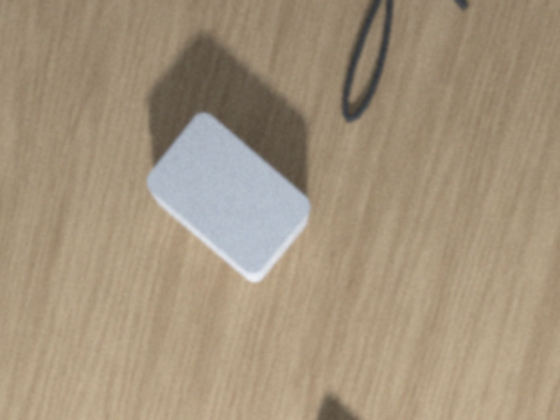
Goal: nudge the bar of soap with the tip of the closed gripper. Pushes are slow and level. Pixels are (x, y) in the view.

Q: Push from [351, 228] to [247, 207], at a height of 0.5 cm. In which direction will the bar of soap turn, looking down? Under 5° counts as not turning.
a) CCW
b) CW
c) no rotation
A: c

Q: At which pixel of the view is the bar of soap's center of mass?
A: [230, 201]
